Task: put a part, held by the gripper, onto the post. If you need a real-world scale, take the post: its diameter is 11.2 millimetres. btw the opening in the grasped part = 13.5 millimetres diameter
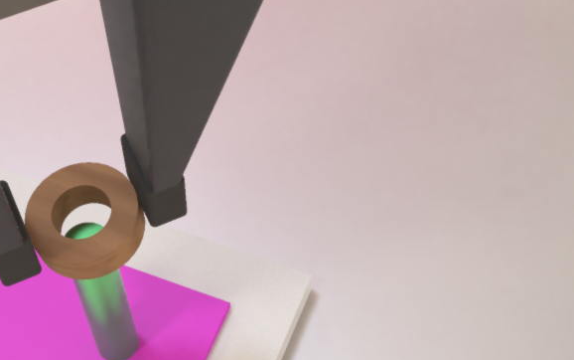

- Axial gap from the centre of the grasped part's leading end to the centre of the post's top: 3.3 mm
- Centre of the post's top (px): (86, 243)
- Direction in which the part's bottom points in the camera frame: [0.09, 0.48, 0.87]
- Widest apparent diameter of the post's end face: 50 px
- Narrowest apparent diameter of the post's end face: 42 px
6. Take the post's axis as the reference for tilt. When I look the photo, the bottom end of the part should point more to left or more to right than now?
left
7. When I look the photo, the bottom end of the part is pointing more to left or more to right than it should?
right
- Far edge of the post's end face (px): (80, 223)
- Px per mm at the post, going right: 4.5
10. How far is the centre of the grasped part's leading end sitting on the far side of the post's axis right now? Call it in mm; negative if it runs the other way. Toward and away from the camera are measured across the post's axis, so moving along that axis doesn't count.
+1.3
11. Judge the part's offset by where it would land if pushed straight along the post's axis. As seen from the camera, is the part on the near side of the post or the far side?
far
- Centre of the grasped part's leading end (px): (90, 229)
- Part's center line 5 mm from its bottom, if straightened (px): (87, 218)
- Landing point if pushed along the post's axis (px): (92, 236)
